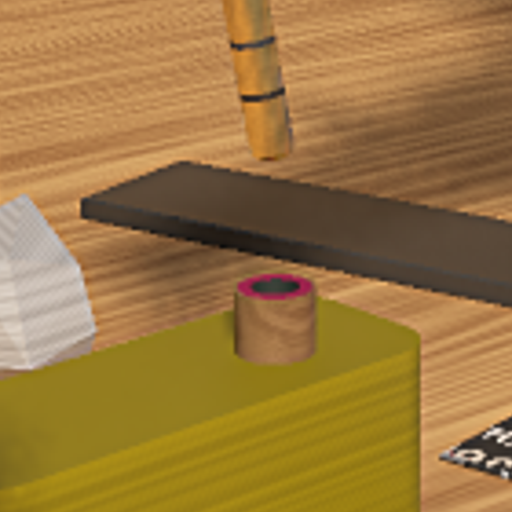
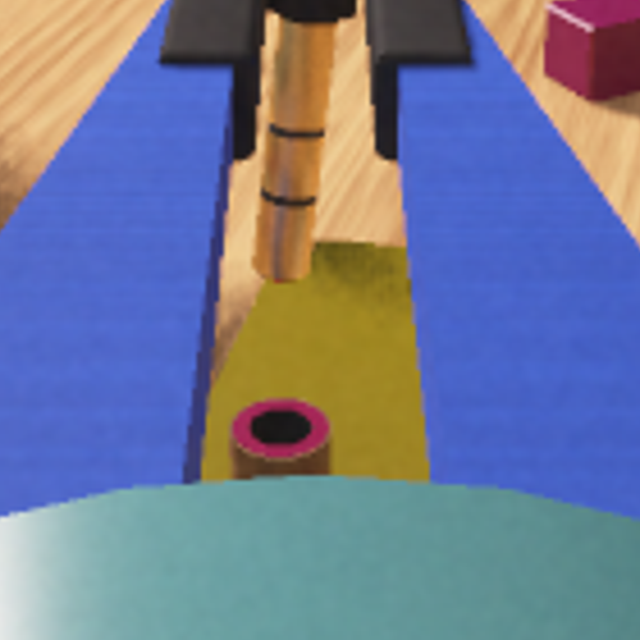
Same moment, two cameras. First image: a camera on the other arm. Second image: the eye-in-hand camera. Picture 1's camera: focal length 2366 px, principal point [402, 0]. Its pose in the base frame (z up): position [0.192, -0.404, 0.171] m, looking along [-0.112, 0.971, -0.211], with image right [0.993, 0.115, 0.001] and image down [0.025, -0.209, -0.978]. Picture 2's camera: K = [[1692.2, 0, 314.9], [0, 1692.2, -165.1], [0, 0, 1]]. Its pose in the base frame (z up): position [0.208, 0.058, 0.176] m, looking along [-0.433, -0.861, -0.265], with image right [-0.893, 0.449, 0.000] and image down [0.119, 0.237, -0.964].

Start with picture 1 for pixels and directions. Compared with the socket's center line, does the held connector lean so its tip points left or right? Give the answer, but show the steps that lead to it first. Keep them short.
Tip at [273, 156]
20 mm back along its center line: [248, 18]
If it were straight, that would be at [271, 15]
The difference has a component of 23.4 px left
At about 7.31 px/mm, that's 23.4 / 7.31 = 3.2 mm
Its tail end leans asin(3.2 / 20) = 9° that way, so its tip points right
=> right

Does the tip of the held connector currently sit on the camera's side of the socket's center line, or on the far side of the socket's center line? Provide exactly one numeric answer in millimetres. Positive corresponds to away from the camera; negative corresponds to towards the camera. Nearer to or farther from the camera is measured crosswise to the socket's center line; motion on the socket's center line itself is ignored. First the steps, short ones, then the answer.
Picture 1: tip at [273, 156], socket at [275, 286]
Picture 2: tip at [279, 274], socket at [280, 427]
Let g be the gap along the axis, d the offset away from picture 1's camera, and s the offset to the right in picture 1
s ≈ 0.0 mm
In picture 1 it looks 18.0 mm out along the axis: 0.95 g + 0.33 d = 18.0
In picture 2 it looks 15.8 mm out along the axis: 0.82 g - 0.47 d - 0.33 s = 15.8
Solving: g = 19.1 mm, d = -0.3 mm
=> -0.3
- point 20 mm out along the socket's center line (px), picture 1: [273, 149]
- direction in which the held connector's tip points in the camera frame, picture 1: [0.16, 0.96, 0.25]
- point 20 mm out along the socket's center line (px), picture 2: [279, 267]
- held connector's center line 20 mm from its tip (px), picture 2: [299, 99]
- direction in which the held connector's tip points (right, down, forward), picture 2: [-0.11, 0.98, 0.14]
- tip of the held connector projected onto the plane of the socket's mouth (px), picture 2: [280, 427]
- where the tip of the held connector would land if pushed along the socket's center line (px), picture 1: [274, 286]
